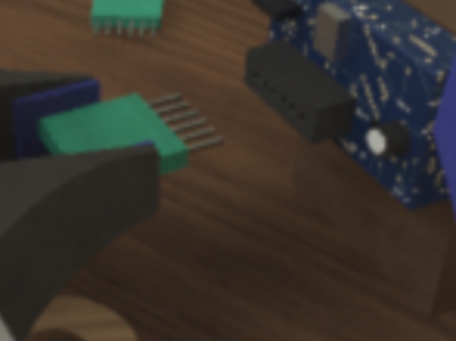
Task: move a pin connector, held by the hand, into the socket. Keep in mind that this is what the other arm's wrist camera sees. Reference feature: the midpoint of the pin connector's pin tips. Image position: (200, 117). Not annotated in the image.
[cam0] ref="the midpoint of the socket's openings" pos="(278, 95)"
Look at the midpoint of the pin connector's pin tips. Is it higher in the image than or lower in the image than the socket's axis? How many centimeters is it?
0.00 cm
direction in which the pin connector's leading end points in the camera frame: [0.90, -0.26, 0.36]
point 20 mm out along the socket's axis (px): (196, 118)
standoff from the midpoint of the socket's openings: 1.89 cm
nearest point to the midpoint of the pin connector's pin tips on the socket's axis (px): (200, 117)
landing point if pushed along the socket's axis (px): (277, 95)
